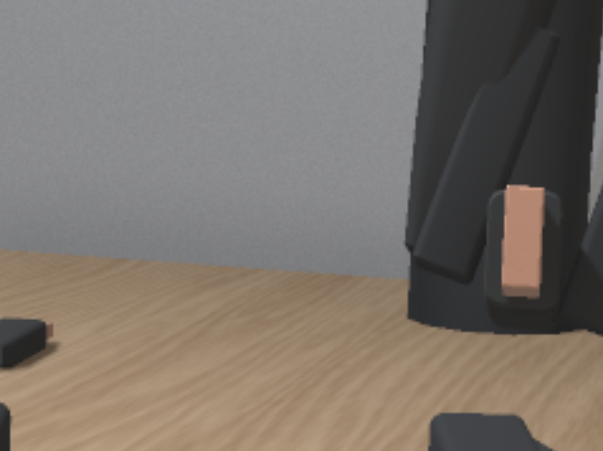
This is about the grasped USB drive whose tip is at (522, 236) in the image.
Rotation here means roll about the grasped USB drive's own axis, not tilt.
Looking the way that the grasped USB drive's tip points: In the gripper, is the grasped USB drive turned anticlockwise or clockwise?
clockwise
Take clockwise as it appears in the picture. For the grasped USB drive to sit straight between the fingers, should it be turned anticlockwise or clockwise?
clockwise
